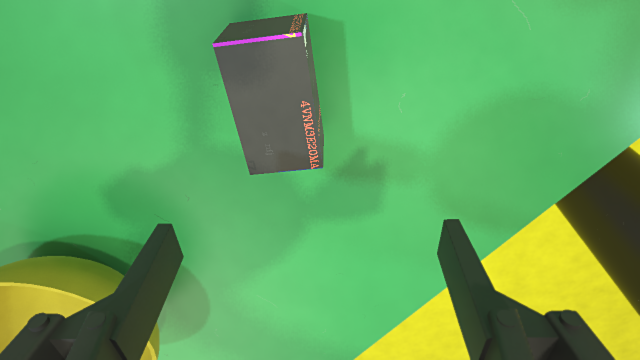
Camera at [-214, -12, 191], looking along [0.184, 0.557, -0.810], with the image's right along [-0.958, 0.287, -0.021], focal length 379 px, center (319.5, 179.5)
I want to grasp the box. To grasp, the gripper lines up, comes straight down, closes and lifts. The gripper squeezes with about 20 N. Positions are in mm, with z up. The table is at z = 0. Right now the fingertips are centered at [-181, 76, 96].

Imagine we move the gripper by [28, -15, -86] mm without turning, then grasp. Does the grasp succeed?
Yes.

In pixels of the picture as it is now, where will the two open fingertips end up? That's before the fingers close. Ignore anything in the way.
[170, 114] and [343, 109]

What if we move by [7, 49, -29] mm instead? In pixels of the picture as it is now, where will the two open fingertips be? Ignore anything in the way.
[234, 270] and [422, 268]

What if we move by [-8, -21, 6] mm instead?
[159, 202] and [463, 197]

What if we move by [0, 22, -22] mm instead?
[220, 241] and [433, 238]

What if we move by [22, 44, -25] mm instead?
[200, 275] and [391, 273]
